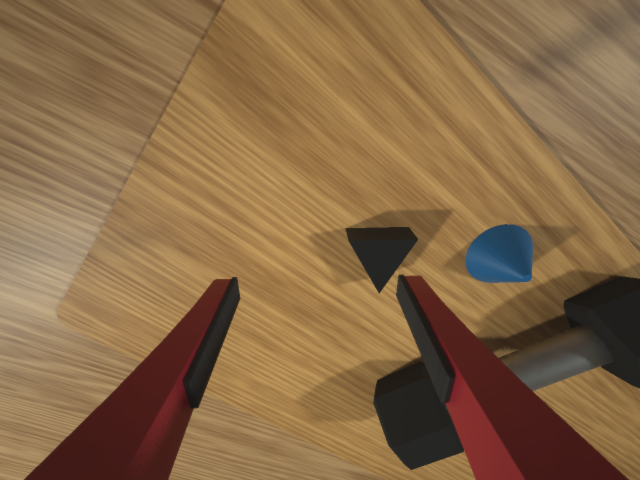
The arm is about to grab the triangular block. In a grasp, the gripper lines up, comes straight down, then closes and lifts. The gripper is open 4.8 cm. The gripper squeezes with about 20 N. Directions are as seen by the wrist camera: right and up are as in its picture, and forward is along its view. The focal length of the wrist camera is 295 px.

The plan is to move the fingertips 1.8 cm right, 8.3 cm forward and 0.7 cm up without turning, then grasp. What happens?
A finger hits the triangular block on the way in.

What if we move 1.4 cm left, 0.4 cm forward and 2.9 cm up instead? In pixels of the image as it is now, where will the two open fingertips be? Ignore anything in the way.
(198, 194) and (349, 192)

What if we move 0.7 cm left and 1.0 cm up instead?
(214, 254) and (372, 252)
